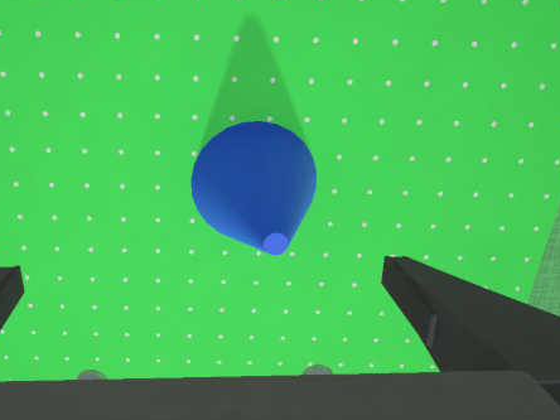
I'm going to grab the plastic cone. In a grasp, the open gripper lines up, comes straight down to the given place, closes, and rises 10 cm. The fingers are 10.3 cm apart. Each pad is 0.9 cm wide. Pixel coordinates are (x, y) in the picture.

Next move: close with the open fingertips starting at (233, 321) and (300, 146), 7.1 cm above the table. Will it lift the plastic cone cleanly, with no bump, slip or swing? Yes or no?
Yes
